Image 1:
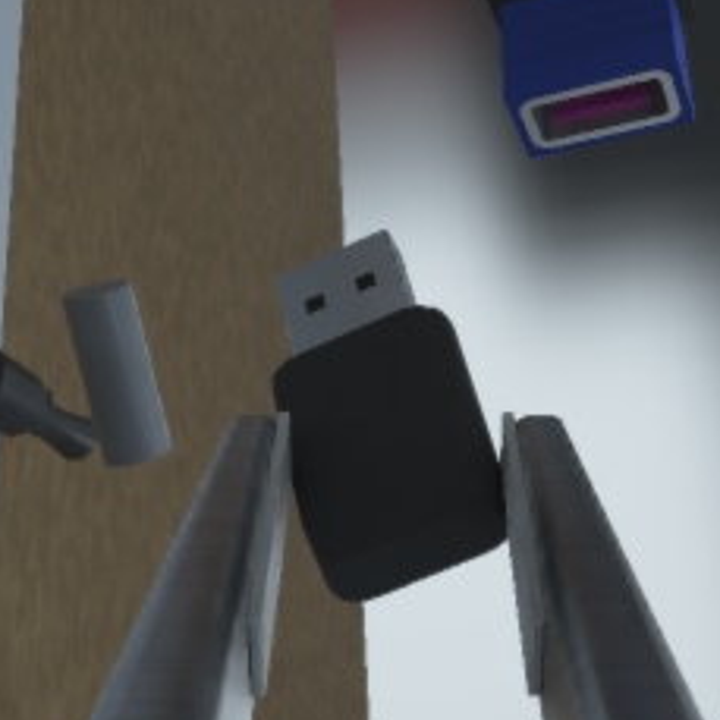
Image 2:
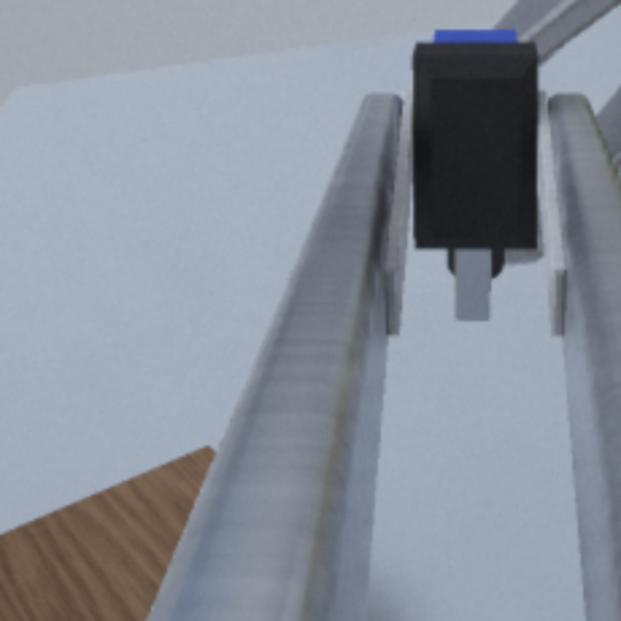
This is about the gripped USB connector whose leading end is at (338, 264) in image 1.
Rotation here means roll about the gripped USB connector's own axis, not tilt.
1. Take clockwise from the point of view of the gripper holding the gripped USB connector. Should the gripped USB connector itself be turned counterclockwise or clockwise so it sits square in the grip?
Clockwise

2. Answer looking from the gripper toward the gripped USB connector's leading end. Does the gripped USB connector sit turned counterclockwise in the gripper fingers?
Yes

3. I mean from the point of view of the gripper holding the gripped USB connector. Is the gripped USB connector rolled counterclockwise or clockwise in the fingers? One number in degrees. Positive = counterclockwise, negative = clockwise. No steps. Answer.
22

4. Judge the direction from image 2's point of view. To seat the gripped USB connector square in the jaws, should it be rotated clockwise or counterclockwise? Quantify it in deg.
22 degrees counterclockwise
